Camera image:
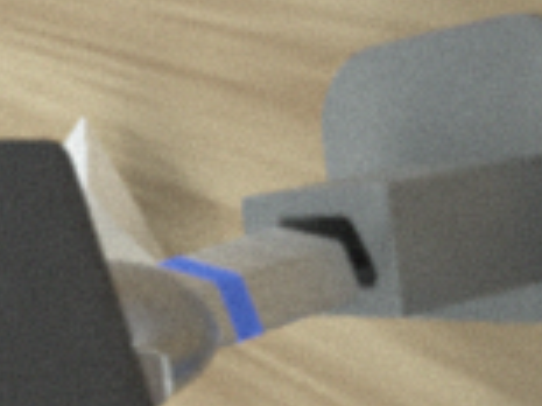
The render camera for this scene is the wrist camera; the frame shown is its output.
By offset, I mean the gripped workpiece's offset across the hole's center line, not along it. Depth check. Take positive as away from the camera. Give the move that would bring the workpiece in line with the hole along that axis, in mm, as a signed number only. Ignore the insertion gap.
+2.9

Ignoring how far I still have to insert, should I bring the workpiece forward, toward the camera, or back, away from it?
I should bring it back.

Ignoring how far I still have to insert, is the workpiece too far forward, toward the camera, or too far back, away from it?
It's too far forward.

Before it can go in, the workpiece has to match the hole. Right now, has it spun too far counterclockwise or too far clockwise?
clockwise

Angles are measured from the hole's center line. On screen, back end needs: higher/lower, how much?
Higher, 5°

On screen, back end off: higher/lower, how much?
Lower, 5°
